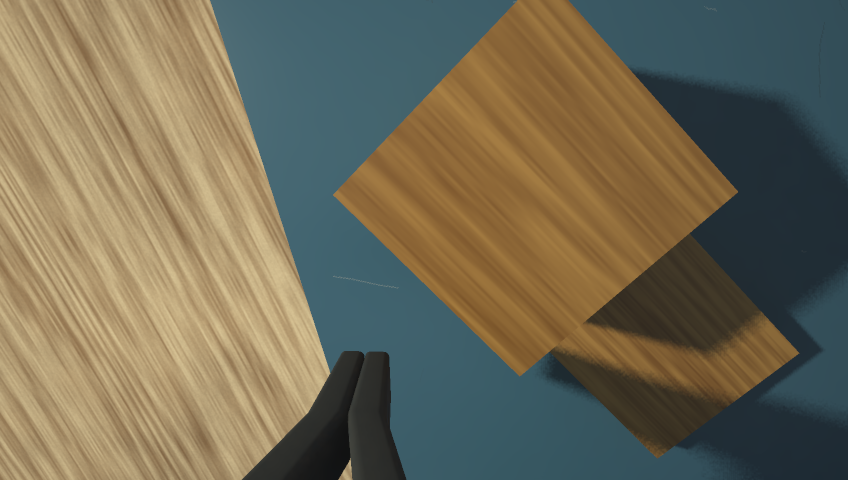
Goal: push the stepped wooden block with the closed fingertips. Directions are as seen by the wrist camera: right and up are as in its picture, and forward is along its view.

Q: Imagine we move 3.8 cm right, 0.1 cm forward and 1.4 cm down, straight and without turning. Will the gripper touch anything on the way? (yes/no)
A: no

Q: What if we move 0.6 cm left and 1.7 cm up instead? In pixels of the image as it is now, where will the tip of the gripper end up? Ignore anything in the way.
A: (338, 305)

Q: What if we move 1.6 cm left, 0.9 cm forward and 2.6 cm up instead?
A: (309, 261)

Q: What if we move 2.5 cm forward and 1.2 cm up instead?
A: (377, 309)

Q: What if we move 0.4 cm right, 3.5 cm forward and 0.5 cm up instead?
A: (393, 326)

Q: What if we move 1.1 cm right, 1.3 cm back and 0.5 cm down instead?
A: (409, 418)
